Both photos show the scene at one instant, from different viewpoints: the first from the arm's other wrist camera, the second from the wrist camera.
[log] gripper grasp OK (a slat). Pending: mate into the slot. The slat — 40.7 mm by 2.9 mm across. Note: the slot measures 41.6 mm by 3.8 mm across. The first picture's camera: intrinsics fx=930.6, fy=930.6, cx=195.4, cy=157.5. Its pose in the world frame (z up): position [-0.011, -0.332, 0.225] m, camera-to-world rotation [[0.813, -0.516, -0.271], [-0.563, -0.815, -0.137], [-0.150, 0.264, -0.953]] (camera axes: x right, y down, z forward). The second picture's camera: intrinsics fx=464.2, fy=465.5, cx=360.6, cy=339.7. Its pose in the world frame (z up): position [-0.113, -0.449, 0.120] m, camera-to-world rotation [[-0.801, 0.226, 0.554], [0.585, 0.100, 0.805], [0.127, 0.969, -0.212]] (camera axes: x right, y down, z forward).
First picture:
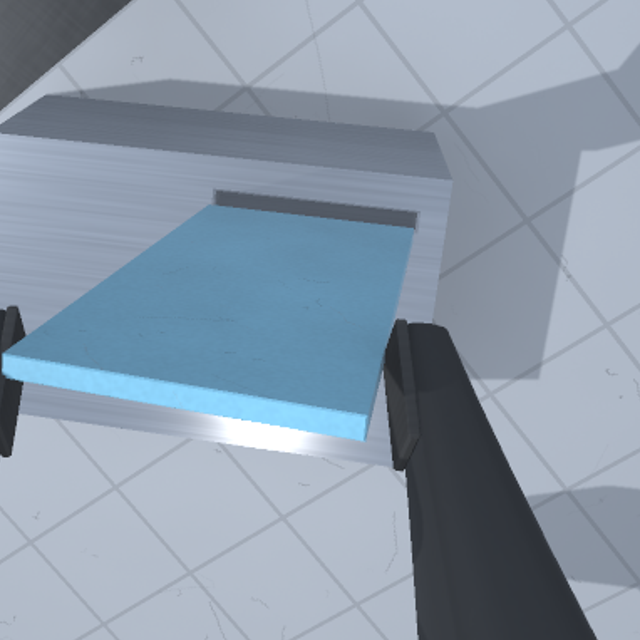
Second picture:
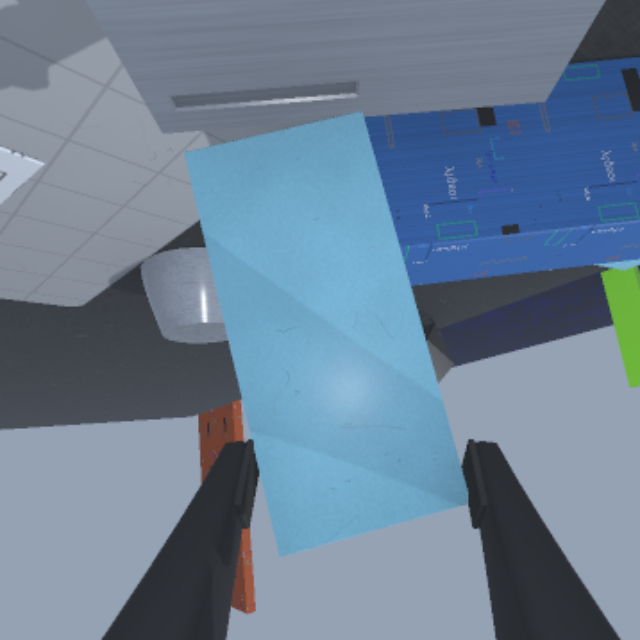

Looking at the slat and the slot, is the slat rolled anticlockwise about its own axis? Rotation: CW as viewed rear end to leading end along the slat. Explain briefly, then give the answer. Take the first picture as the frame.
Across its leading end, its midline runs from [208, 211] to [413, 235]
Matched to the slot, that would run from [208, 208] to [413, 238]
So it's rolled about 2° anticlockwise
Answer: Yes
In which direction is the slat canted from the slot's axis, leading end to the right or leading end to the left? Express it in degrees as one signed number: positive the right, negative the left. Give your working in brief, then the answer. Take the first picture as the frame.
Leading end at [308, 222]
50 mm back along its center line: [252, 294]
If it were straight, that would be at [295, 336]
The difference has a component of 46.8 px to the left
At about 6.88 px/mm, that's 46.8 / 6.88 = 6.8 mm
Its rear end leans asin(6.8 / 50) = 8° that way, so its leading end points to the right
Answer: +8
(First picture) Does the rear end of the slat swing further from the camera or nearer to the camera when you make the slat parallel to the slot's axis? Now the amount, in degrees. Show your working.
Leading end at [308, 222]
50 mm back along its center line: [252, 294]
If it were straight, that would be at [295, 336]
The difference has a component of 34.3 px nearer to the camera
At about 6.28 px/mm, that's 34.3 / 6.28 = 5.5 mm
Its rear end leans asin(5.5 / 50) = 6° that way, so its leading end points further from the camera
Answer: Further, 6 deg
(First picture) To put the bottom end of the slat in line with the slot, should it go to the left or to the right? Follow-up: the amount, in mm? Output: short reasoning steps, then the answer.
Leading end at [308, 222], slot at [314, 211]
Gap along the axis ≈ 9.5 mm
Pushed straight in, it lands at [309, 207]
Its miss has a component of 5.0 px to the left
Scale that way ≈ 4.87 px/mm
Offset = 5.0 / 4.87 = 1.0 mm
Answer: Right, 1.0 mm
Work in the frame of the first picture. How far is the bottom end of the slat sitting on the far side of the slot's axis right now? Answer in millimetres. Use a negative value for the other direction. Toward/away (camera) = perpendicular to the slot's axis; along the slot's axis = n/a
-0.6
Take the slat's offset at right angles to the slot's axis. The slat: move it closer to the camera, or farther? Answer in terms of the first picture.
Farther
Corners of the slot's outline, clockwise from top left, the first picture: [215, 191], [417, 213], [415, 230], [214, 208]
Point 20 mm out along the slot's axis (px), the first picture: [311, 245]
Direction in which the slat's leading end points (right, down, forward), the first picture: [0.28, -0.14, 0.95]
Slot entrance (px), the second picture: [266, 96]
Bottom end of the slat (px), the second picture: [274, 134]
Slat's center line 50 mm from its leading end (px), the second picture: [329, 348]
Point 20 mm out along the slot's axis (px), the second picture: [273, 174]
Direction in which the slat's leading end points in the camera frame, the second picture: [-0.26, -0.96, 0.09]
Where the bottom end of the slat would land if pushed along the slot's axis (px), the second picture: [271, 98]
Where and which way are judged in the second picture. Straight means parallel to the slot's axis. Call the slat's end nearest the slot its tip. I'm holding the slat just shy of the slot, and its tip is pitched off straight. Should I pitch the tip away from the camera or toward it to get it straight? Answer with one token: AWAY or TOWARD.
AWAY
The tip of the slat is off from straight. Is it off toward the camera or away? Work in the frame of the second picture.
toward
